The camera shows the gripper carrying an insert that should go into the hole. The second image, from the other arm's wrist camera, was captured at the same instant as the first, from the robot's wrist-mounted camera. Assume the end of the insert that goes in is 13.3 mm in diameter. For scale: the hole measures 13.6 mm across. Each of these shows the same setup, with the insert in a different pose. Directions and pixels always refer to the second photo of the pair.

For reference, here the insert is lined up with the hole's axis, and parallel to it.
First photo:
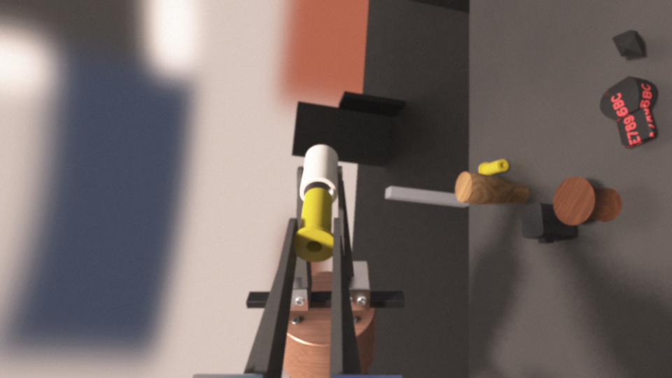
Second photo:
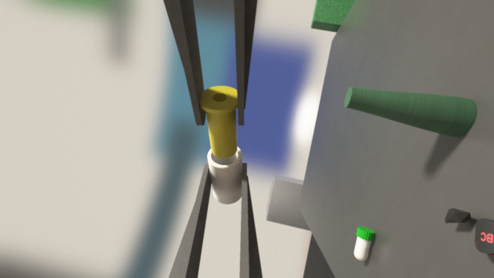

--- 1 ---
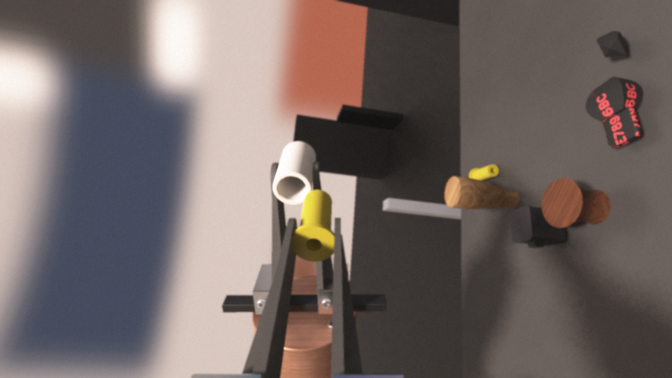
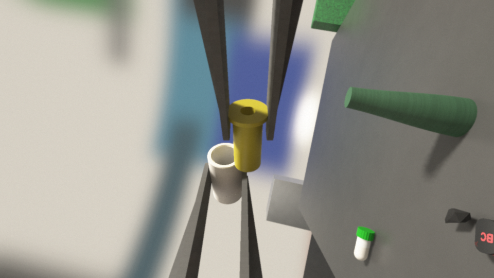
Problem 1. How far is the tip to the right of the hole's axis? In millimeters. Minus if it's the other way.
11.4

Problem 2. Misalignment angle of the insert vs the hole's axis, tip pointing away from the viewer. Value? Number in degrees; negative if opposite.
-2

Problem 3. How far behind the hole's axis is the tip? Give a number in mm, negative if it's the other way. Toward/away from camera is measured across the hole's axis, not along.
-7.2

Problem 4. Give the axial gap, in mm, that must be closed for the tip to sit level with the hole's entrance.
1.3 mm

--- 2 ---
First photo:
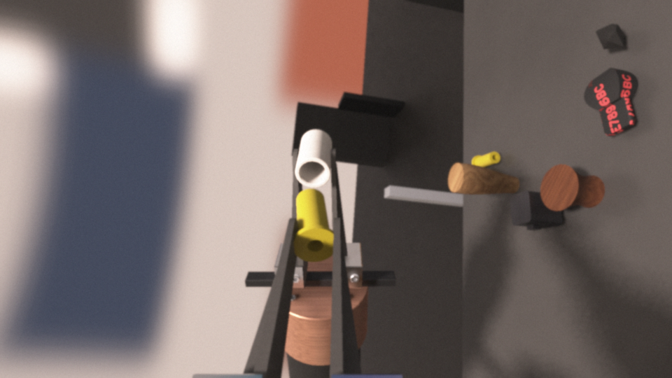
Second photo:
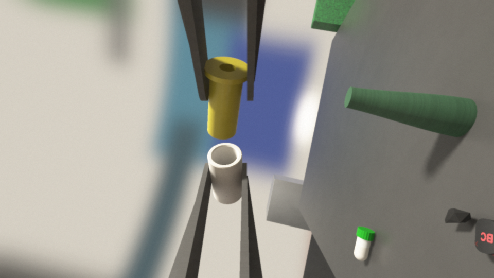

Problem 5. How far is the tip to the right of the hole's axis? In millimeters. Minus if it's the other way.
-0.4

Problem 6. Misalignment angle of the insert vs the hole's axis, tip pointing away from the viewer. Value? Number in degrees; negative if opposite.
0

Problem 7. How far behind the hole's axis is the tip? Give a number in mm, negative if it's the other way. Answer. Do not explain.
-2.6

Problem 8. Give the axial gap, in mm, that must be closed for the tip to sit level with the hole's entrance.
19.7 mm

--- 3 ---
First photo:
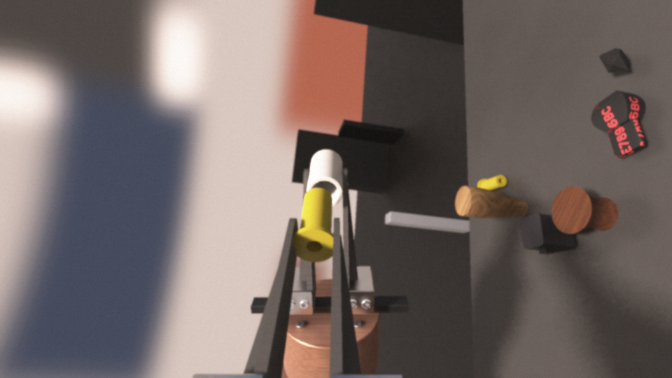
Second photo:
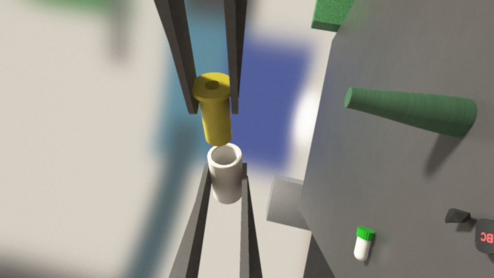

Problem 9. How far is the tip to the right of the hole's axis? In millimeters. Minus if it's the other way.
-2.1

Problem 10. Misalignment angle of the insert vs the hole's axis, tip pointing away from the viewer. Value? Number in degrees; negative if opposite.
5

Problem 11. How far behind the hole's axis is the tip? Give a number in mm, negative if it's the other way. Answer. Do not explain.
3.2

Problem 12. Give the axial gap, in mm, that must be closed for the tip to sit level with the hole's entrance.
10.4 mm

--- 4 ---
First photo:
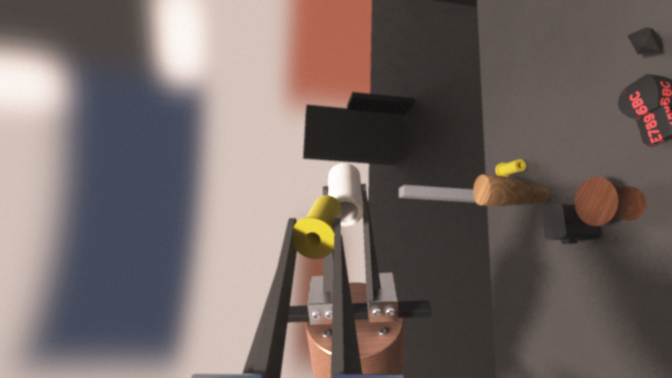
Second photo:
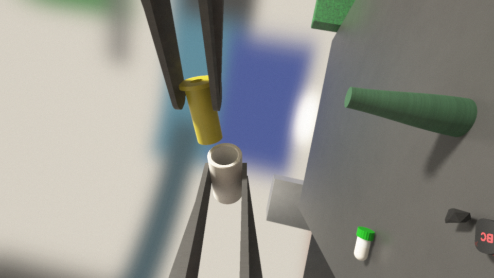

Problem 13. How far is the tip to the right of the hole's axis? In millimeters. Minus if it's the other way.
-6.7

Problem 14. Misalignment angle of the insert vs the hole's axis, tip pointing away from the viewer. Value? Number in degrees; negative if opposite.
-17

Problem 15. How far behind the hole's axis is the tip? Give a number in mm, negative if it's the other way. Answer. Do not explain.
8.4

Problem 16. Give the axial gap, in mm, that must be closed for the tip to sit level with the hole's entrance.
4.6 mm
